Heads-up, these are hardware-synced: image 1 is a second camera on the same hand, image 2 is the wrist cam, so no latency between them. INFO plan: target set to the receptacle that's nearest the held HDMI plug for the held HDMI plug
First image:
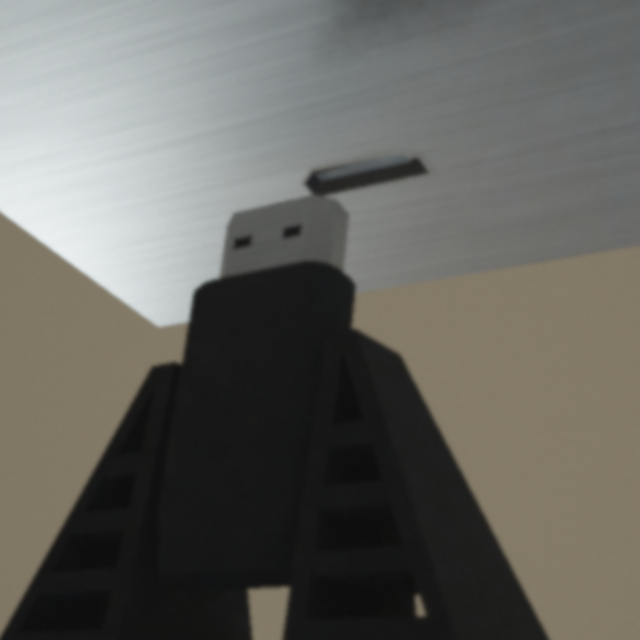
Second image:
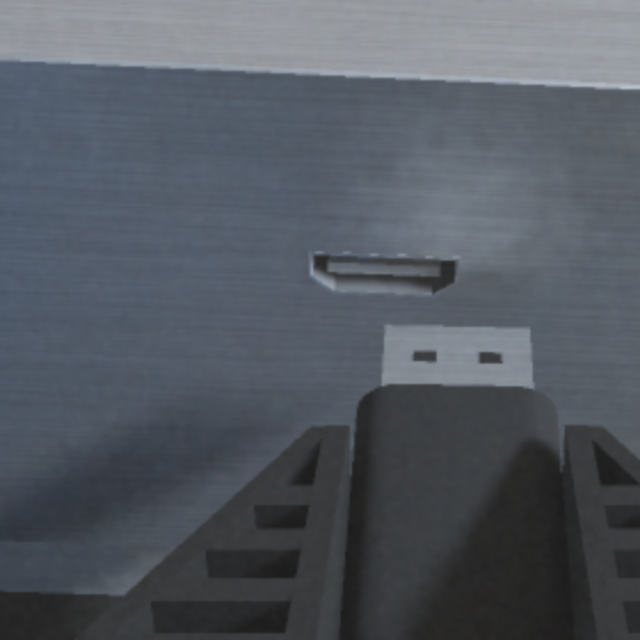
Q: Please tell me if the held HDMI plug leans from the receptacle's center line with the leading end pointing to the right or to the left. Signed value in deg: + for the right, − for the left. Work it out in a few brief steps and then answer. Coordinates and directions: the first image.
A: Leading end at (282, 213)
30 mm back along its center line: (249, 475)
If it were straight, that would be at (249, 475)
The difference has a component of 0.0 px to the right
At about 10.28 px/mm, that's 0.0 / 10.28 = 0.0 mm
Its rear end leans asin(0.0 / 30) = 0° that way
Answer: 0
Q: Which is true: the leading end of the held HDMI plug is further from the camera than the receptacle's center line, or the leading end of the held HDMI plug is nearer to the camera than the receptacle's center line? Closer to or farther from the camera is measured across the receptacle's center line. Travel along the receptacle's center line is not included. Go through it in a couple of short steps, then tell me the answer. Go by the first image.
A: The first image: leading end at (282, 213), receptacle at (362, 173)
The second image: leading end at (456, 341), receptacle at (383, 274)
Let g be the gap along the axis, d the offset away from the first image's camera, and s the offset to the right in the first image
s ≈ -8.0 mm
In the first image it looks 5.1 mm out along the axis: 0.82 g + 0.57 d + 0.02 s = 5.1
In the second image it looks 6.0 mm out along the axis: 0.68 g - 0.63 d - 0.38 s = 6.0
Solving: g = 5.5 mm, d = 1.3 mm
Answer: further
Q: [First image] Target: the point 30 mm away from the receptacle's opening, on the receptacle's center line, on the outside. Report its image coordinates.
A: (337, 427)
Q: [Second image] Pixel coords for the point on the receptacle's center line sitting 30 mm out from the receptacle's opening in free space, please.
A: (368, 526)
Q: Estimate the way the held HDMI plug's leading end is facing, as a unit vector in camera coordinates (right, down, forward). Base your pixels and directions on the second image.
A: [0.00, -0.58, 0.81]
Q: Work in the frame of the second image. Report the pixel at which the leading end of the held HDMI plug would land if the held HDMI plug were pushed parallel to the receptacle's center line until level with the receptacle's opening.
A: (456, 301)
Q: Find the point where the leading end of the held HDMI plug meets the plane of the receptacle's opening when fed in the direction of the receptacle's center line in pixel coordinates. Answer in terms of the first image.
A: (288, 170)
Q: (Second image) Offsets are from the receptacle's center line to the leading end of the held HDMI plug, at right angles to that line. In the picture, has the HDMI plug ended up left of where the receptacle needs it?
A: No
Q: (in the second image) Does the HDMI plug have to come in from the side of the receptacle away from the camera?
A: Yes
